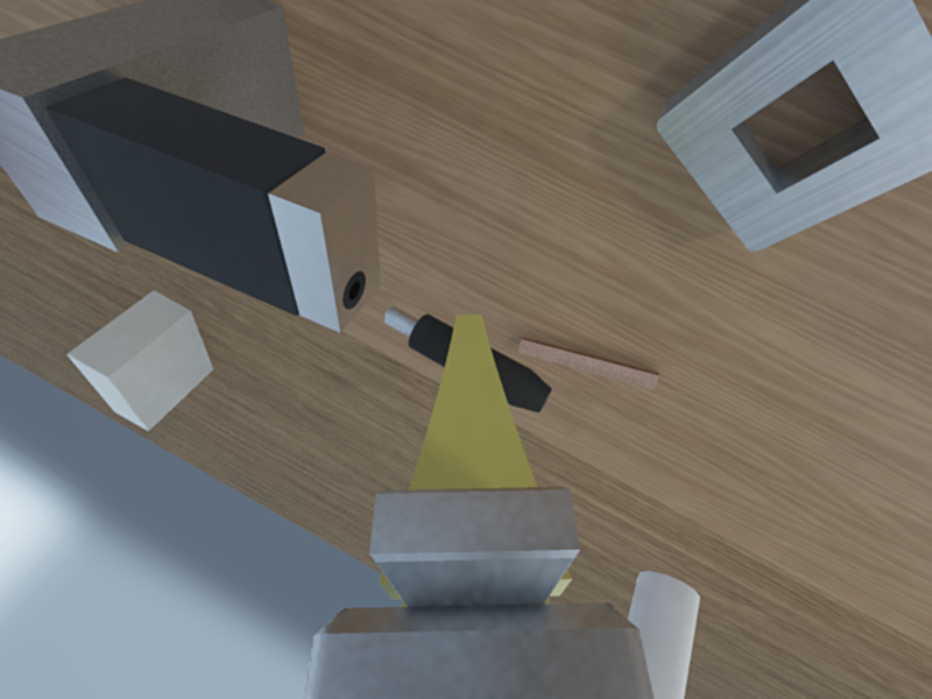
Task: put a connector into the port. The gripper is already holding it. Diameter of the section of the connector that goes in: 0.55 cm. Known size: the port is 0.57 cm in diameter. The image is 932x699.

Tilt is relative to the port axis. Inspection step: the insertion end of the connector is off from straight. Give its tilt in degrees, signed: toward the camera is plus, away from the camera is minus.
-5°
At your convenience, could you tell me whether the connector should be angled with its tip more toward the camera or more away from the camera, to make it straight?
Toward
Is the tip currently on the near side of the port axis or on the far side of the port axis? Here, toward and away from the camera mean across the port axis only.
Far side
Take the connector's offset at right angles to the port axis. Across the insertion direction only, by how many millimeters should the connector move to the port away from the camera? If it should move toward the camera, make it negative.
-4.6 mm
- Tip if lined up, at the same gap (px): (385, 303)
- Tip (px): (388, 313)
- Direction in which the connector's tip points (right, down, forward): [-0.84, -0.47, 0.26]
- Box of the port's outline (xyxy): [348, 280, 360, 300]
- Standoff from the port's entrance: 10.0 mm
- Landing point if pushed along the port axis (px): (358, 301)
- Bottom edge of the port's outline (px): (350, 299)
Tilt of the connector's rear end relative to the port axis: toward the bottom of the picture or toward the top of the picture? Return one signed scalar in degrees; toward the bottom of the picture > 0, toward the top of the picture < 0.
6
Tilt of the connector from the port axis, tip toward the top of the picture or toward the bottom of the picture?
Up
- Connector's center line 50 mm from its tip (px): (544, 400)
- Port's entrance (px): (354, 290)
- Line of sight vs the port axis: 64°
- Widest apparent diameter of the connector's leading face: 13 px
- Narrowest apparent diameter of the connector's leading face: 6 px
